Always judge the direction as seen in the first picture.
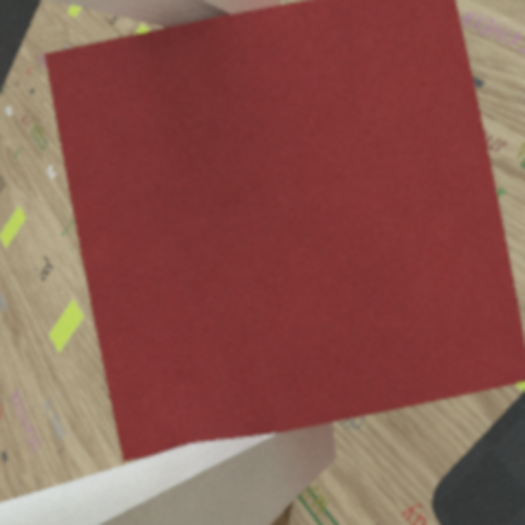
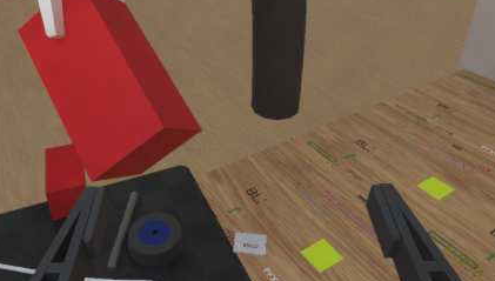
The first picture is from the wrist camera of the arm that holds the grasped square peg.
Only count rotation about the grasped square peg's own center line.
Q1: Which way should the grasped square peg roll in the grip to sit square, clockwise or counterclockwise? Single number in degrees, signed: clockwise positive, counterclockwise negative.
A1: 4
